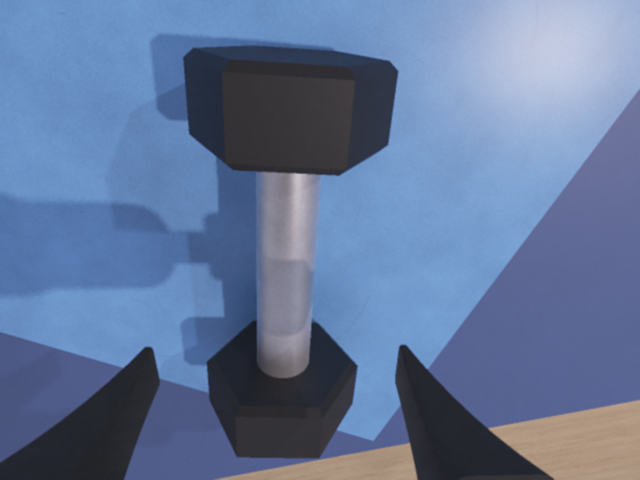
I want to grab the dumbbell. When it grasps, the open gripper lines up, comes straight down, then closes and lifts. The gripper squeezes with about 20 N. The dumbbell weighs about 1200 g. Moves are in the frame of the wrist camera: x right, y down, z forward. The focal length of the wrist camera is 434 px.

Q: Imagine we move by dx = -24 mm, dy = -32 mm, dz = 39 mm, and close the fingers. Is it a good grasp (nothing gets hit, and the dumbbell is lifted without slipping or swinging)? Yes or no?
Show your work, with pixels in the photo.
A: Open fingertips: (134, 261) and (323, 260)
Their height above the table: 28 mm
Way in: clear.
The fingers overlap it by 15 mm from their tips.
Width at the pads: 24 mm
Once gripped, the pads press on it head-on.
Weight: about 1200 g
Center of mass: (285, 267), 2 mm horizontally from the middle of where it's gripped
The pads can hold that.
Answer: Yes

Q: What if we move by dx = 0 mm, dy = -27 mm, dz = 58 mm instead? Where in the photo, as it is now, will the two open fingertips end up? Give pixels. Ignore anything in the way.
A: (204, 269) and (374, 268)

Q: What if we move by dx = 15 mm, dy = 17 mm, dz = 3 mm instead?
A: (205, 412) and (439, 409)

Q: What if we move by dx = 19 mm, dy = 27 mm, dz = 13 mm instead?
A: (224, 430) and (443, 427)

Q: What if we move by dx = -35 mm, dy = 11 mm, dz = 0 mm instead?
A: (48, 399) and (290, 396)
